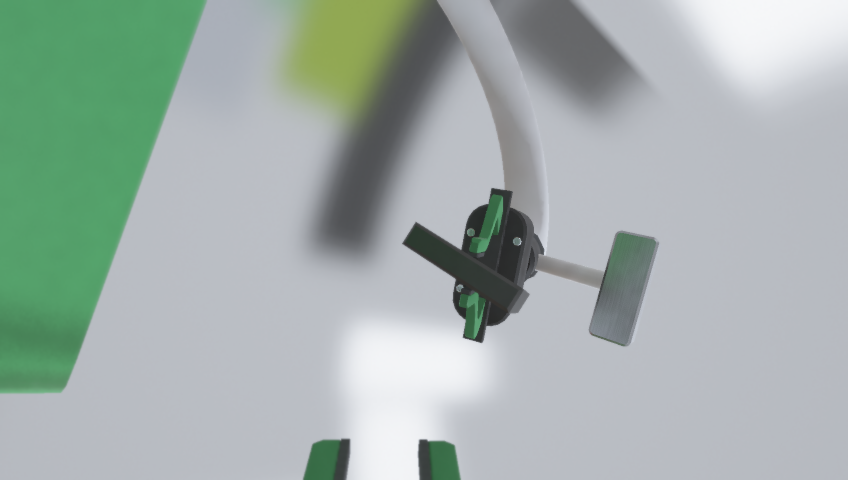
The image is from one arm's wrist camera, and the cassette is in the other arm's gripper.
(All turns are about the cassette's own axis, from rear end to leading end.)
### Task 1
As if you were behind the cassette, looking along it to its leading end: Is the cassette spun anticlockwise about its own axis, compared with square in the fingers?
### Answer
yes
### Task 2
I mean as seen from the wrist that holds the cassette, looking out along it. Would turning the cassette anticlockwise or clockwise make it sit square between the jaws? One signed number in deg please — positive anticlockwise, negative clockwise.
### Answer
-20
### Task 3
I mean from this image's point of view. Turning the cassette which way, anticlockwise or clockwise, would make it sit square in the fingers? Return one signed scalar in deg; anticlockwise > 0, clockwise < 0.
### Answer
20
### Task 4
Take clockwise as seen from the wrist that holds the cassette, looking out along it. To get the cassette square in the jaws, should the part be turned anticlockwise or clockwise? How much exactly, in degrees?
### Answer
clockwise, 20°
